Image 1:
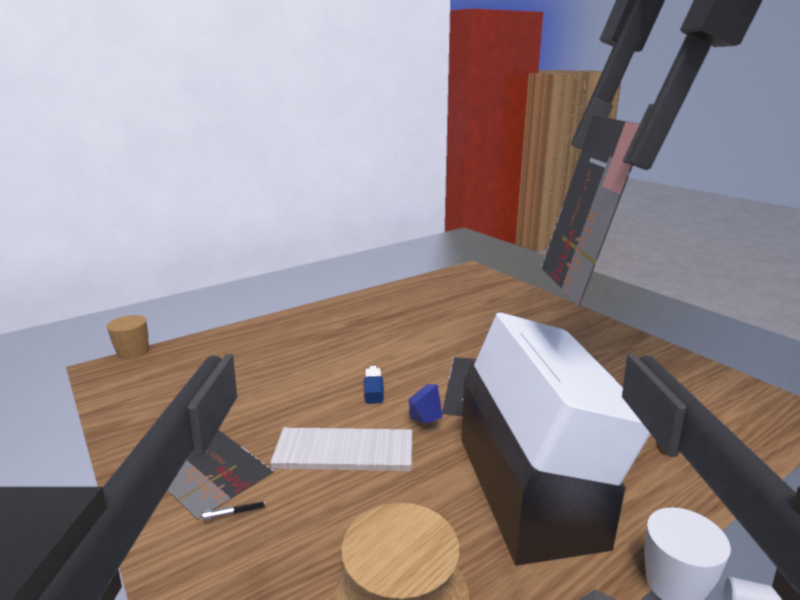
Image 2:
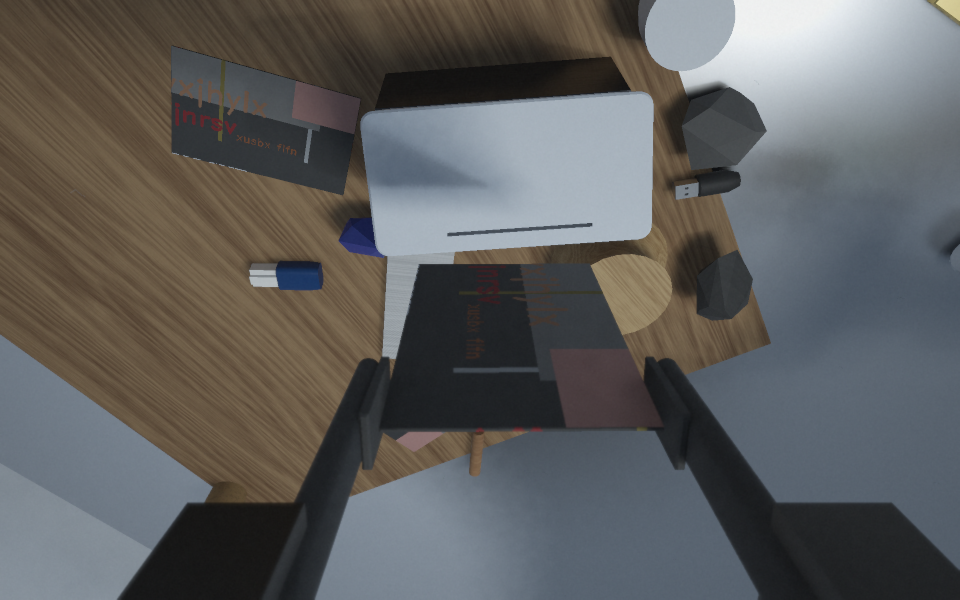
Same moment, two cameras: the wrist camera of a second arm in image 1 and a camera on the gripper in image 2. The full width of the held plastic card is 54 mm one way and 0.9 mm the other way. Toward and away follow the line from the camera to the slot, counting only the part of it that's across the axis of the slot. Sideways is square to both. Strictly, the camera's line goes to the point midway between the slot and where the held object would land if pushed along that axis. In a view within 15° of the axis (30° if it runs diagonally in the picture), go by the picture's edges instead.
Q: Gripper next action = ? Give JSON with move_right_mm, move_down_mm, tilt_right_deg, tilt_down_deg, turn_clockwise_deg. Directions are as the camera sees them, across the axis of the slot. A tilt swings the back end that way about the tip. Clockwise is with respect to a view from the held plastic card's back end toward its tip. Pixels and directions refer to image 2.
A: {"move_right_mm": 6.9, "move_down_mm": -3.2, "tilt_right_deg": 0, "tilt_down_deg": -6, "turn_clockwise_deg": -4}
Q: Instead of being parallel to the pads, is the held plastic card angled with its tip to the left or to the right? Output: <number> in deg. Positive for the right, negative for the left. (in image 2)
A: 0
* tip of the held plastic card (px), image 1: (558, 285)
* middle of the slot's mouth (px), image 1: (538, 355)
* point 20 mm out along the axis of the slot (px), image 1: (554, 323)
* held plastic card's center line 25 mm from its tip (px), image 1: (574, 241)
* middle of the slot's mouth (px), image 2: (519, 229)
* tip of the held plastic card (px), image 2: (504, 264)
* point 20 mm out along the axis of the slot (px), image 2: (522, 241)
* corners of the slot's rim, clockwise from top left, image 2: (449, 232), (590, 223), (590, 226), (449, 236)
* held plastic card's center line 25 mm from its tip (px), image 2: (507, 297)
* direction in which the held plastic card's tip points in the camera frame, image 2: [-0.01, -0.41, 0.91]
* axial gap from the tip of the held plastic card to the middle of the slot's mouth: 38.4 mm
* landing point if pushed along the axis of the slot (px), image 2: (501, 238)
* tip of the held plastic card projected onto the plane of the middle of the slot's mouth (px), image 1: (529, 348)
